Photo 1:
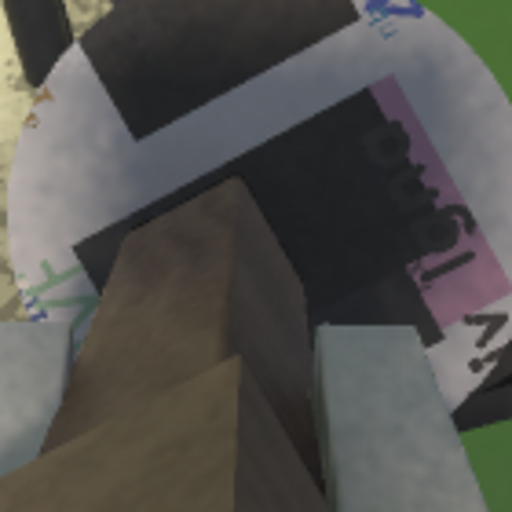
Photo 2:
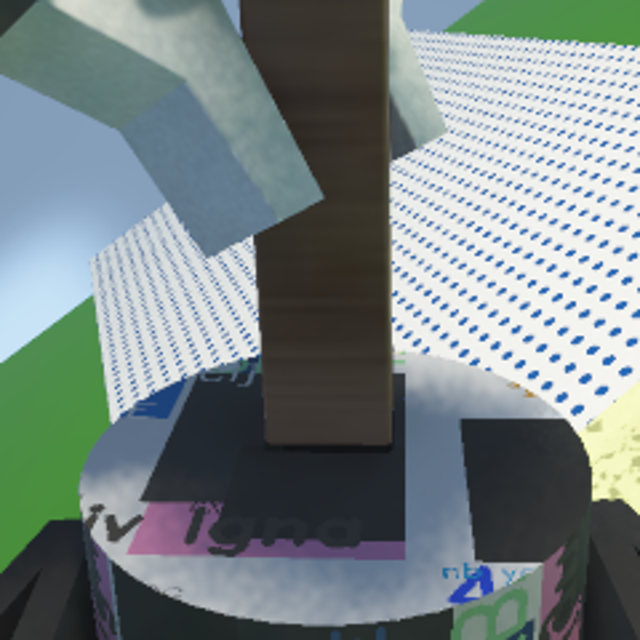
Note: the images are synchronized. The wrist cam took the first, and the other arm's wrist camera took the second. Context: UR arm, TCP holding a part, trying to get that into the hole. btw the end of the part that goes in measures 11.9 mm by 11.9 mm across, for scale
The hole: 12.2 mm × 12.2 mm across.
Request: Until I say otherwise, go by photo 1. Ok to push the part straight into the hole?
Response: Yes. It's lined up and straight, so slide it straight in.

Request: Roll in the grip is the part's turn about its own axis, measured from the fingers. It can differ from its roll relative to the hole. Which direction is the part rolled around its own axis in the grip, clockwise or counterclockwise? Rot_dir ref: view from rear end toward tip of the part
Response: Counterclockwise
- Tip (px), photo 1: (213, 263)
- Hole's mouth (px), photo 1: (213, 261)
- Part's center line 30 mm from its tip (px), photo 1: (190, 446)
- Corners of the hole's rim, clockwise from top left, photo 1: (120, 233), (239, 169), (307, 288), (188, 350)
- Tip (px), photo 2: (332, 413)
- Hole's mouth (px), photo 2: (332, 420)
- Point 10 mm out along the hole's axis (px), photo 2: (328, 328)
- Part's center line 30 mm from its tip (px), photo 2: (322, 113)
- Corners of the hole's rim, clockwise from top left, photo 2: (279, 392), (393, 392), (392, 453), (263, 452)
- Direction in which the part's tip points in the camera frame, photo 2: [0.03, 0.94, 0.33]
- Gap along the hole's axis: 0.09 cm
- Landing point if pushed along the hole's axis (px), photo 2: (332, 421)
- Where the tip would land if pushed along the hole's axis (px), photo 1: (213, 260)

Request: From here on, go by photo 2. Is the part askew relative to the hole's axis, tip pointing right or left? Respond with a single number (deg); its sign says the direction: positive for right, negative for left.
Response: 0
